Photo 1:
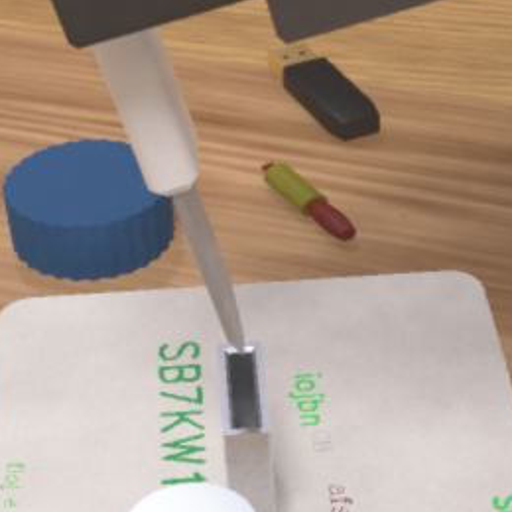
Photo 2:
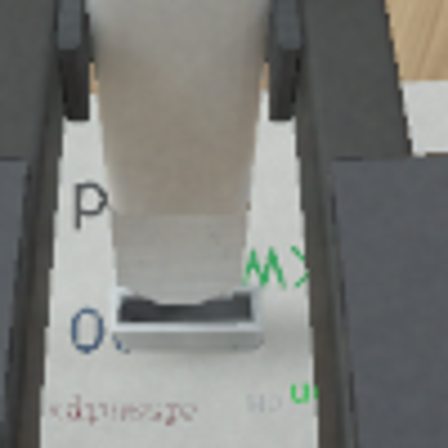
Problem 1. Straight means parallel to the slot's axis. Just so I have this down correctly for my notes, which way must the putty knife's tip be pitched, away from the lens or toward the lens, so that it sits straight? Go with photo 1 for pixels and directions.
Away
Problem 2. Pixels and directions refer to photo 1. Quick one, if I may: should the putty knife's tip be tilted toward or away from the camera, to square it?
Away
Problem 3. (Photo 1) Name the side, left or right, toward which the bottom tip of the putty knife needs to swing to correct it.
left
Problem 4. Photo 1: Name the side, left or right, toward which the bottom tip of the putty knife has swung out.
right
